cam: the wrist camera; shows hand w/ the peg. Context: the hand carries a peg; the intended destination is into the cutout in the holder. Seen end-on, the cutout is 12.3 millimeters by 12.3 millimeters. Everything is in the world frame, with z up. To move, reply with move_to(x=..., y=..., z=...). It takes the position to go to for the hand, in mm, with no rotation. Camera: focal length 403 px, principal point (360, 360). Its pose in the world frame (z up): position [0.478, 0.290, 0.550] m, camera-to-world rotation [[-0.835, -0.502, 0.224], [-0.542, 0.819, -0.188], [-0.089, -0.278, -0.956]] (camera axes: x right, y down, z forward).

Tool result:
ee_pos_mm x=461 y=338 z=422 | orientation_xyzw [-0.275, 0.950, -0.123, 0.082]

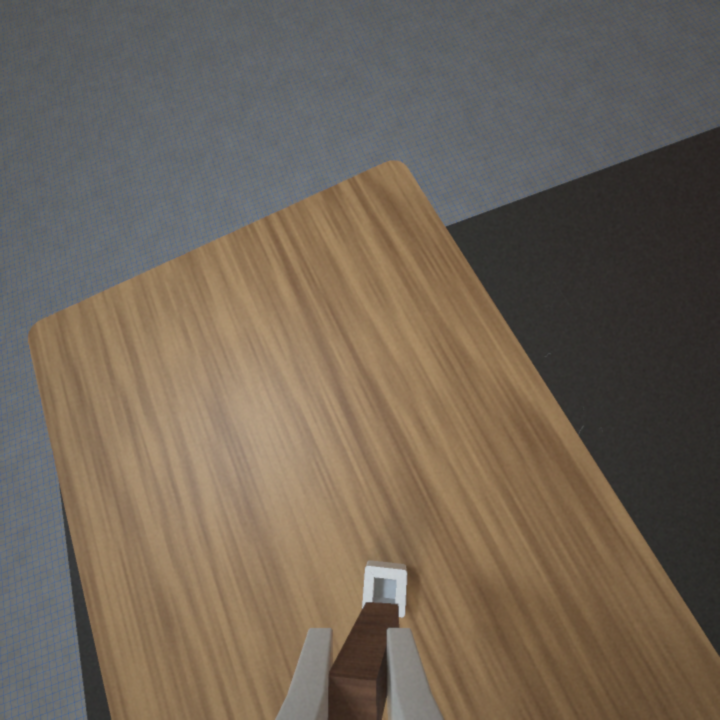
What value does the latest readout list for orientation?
[-0.275, 0.950, -0.123, 0.082]
